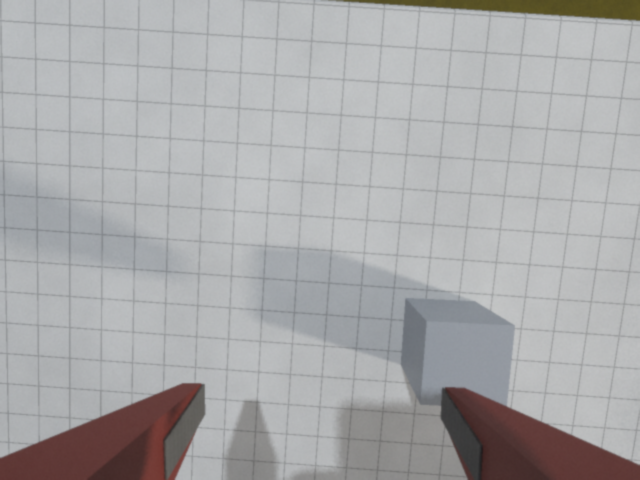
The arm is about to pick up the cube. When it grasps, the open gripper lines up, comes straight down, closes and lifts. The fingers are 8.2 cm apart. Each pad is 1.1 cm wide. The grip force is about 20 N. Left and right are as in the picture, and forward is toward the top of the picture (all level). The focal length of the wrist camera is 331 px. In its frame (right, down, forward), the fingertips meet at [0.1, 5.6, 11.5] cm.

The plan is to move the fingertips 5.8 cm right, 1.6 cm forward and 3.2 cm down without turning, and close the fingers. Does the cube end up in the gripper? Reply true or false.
true

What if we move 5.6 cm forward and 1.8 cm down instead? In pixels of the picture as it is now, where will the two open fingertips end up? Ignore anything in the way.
[217, 235] and [429, 237]

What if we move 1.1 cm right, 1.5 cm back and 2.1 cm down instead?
[251, 404] and [448, 408]
